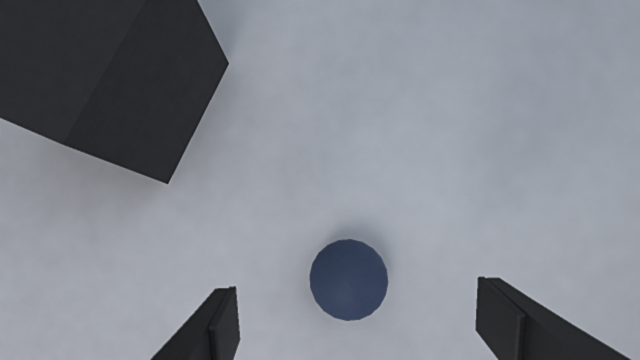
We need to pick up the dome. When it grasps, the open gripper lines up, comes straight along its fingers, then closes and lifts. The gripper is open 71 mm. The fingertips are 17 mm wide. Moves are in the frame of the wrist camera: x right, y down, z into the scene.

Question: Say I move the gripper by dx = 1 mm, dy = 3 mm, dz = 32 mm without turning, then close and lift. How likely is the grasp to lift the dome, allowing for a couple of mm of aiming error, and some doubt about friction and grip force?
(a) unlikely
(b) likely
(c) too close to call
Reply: c

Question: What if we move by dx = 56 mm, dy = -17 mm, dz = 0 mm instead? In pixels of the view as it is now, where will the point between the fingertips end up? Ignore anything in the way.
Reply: [544, 249]

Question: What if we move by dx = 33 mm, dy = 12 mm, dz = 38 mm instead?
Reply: [426, 302]

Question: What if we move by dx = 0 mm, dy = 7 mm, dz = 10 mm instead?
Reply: [354, 318]
